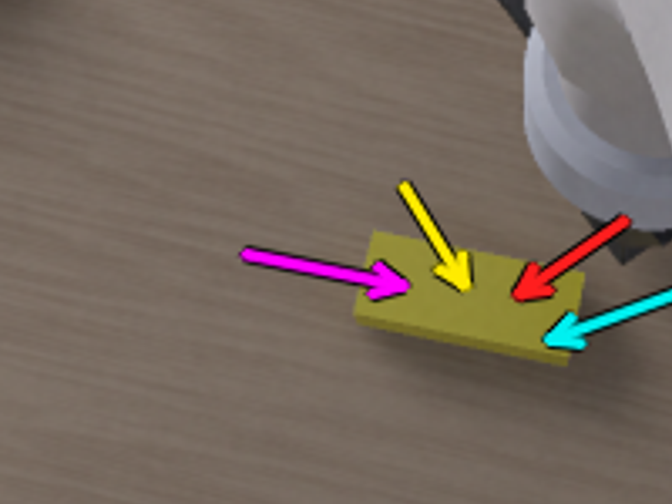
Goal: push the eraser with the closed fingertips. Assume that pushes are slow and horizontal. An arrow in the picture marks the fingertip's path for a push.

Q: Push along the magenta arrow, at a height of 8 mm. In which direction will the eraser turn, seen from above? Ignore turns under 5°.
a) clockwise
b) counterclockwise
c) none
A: c
